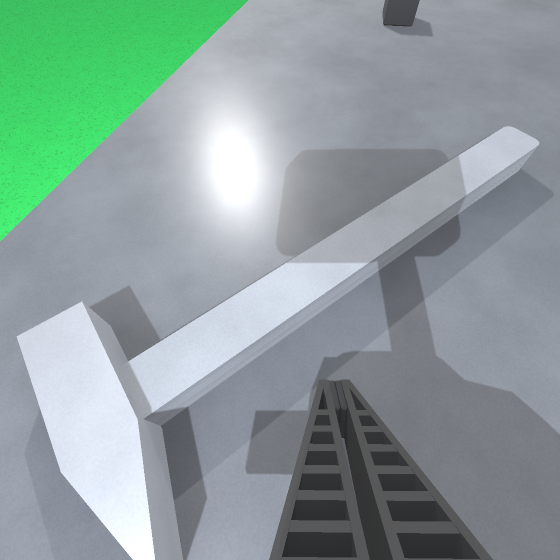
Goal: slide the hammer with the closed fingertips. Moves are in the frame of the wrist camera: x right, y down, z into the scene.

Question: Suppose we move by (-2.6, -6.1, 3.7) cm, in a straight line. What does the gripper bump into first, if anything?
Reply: The hammer
